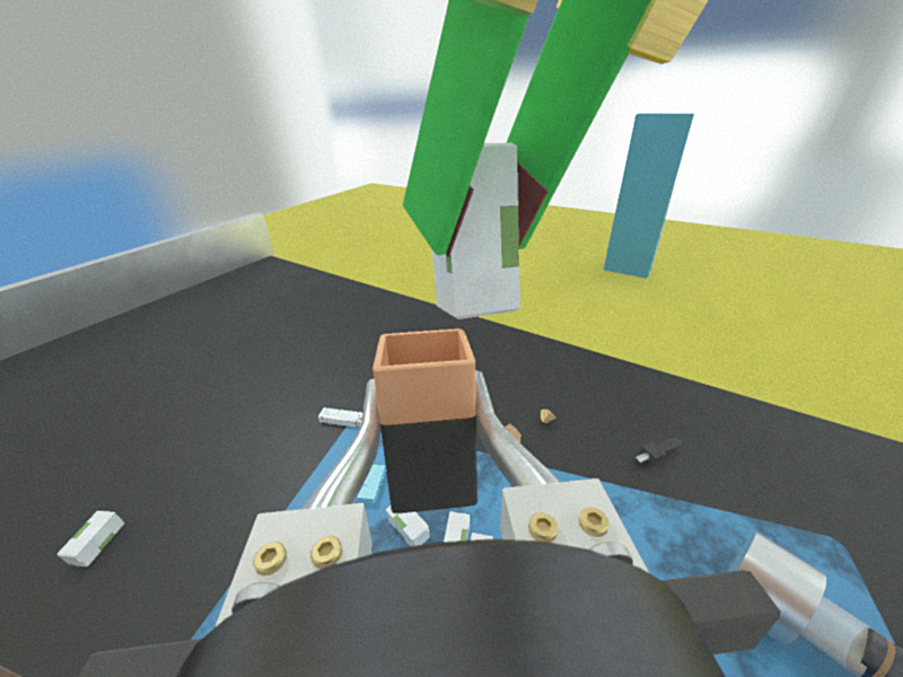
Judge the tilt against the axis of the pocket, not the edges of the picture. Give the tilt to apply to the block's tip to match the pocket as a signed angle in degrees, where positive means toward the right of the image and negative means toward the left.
-2°

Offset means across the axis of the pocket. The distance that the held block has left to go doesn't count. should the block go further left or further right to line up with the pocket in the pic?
further left

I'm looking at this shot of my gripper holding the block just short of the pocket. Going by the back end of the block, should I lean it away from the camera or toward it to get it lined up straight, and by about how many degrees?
Toward the camera, 5°

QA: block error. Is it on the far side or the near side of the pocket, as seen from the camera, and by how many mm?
Far side, 17 mm

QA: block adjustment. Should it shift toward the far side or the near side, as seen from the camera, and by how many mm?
Near side, 17 mm
